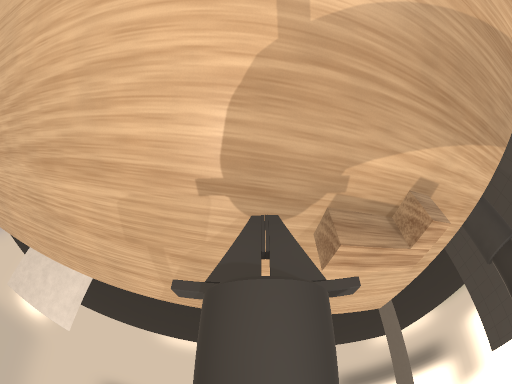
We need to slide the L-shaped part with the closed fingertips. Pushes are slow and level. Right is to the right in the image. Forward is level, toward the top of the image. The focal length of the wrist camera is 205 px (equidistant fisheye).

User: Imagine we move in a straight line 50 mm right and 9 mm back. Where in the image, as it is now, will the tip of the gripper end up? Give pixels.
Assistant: (337, 229)

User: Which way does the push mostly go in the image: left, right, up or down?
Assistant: right

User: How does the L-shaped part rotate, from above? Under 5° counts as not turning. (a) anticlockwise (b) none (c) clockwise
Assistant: b

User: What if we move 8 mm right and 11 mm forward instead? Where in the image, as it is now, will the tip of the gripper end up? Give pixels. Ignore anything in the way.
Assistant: (279, 205)
